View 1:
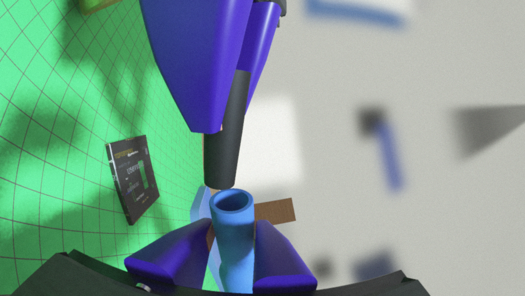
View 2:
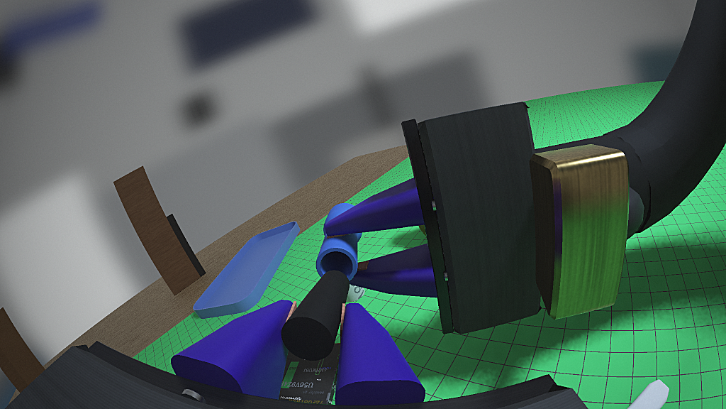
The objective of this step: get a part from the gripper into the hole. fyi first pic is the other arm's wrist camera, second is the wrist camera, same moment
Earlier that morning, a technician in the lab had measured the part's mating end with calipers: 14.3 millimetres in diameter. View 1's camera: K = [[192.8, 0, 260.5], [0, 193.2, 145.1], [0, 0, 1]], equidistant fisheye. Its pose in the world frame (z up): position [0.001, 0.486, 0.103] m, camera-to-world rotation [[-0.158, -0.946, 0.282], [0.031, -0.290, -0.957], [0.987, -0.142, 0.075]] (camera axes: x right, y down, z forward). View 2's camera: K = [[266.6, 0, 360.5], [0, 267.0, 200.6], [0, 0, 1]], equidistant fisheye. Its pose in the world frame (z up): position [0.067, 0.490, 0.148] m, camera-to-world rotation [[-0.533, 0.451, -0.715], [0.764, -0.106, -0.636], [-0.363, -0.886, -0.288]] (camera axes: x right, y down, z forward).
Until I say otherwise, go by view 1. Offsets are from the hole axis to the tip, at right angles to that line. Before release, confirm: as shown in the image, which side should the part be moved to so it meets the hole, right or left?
Right
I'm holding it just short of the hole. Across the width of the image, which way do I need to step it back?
To the right.
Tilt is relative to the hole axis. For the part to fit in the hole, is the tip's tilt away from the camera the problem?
No
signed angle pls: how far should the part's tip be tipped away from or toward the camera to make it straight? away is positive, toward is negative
+2°
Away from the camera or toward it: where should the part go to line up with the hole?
Toward it
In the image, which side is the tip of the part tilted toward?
Left
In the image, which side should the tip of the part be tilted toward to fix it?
Right
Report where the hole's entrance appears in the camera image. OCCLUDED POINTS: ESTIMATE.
[231, 200]
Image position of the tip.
[219, 182]
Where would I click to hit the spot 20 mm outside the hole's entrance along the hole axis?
[227, 155]
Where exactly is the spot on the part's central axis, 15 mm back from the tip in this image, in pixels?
[221, 146]
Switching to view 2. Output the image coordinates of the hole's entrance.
[336, 266]
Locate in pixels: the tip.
[335, 284]
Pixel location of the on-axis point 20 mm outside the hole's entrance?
[332, 288]
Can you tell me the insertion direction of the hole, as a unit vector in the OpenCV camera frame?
[-0.01, -0.19, 0.98]
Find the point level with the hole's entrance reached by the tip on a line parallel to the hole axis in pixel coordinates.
[336, 275]
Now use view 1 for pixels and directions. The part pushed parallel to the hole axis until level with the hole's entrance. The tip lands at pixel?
[221, 197]
